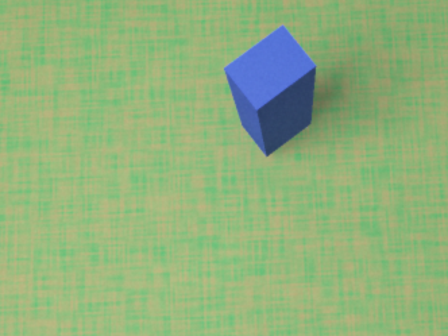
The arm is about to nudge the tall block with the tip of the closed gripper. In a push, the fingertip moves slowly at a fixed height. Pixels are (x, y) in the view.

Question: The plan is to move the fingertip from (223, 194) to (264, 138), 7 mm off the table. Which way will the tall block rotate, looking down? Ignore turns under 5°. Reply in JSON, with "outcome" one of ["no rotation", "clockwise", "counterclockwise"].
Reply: {"outcome": "no rotation"}
